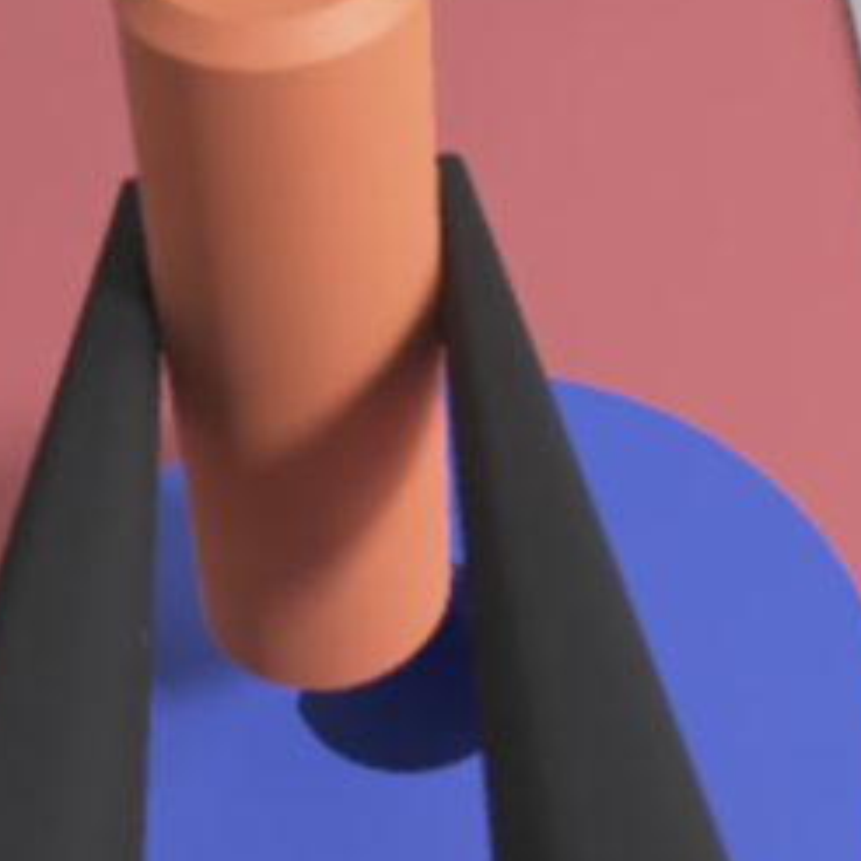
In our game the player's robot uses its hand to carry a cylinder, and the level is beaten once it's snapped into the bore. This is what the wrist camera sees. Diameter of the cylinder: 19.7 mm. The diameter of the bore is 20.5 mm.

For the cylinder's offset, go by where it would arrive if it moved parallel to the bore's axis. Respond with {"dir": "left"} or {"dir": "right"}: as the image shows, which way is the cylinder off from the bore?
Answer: {"dir": "left"}
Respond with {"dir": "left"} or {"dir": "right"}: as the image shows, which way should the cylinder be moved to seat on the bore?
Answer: {"dir": "right"}
